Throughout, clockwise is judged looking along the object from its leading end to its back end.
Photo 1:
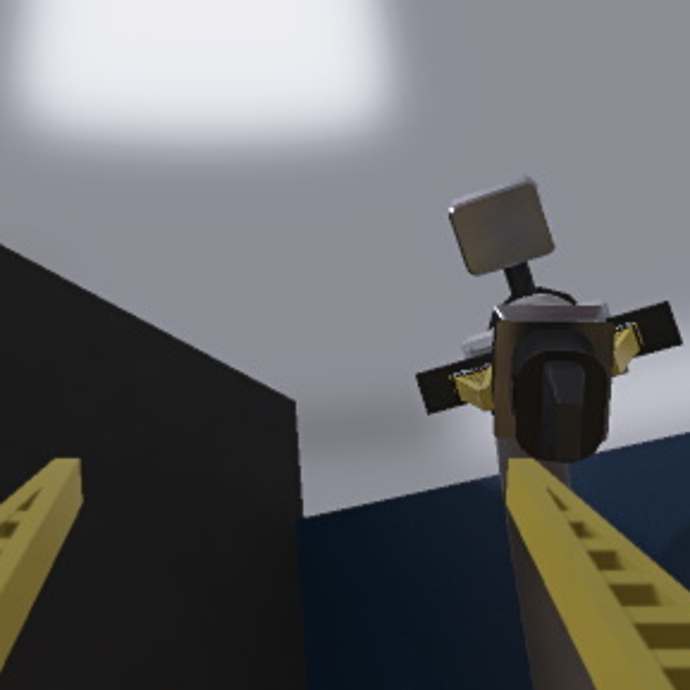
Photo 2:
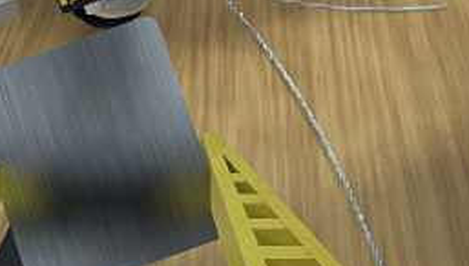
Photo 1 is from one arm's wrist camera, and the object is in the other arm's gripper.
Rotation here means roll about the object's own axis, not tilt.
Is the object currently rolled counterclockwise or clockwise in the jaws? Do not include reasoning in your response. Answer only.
Clockwise

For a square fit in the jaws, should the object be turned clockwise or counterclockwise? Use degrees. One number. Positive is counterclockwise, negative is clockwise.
19
